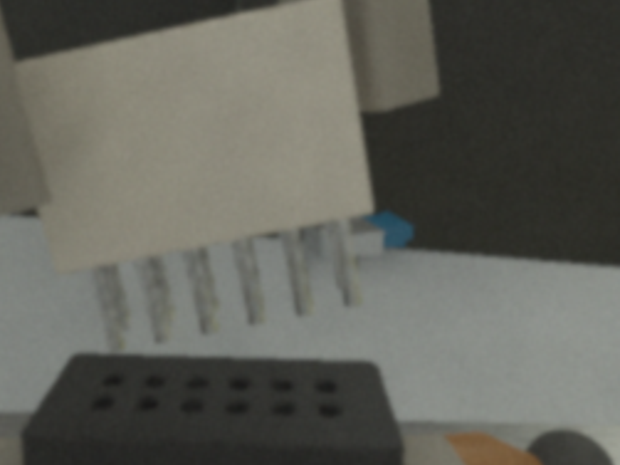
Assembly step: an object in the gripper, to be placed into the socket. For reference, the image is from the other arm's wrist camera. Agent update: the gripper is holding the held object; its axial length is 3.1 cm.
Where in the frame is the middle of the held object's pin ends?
[233, 315]
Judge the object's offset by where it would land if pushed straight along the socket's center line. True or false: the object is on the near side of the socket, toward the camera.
True
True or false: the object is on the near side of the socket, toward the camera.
True
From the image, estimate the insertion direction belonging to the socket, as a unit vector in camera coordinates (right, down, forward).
[0.00, 0.97, 0.25]
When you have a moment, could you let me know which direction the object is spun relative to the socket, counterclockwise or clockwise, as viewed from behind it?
Counterclockwise
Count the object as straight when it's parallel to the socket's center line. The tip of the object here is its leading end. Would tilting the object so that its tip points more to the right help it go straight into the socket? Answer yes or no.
no
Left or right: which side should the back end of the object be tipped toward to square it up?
Right
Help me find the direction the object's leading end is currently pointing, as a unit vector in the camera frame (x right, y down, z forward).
[0.20, 0.95, 0.25]
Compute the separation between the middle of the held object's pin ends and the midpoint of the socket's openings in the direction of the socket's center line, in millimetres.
10 mm
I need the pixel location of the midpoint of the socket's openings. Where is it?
[216, 393]
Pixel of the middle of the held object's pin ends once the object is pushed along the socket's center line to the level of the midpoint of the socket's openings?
[234, 400]
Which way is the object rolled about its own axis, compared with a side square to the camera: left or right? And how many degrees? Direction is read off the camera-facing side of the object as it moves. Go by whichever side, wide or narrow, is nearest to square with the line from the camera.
Left, 4.9 deg
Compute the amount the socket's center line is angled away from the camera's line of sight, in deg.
60.1 deg
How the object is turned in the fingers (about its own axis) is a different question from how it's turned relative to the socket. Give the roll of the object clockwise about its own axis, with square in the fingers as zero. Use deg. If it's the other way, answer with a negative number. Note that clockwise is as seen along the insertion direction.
23.4
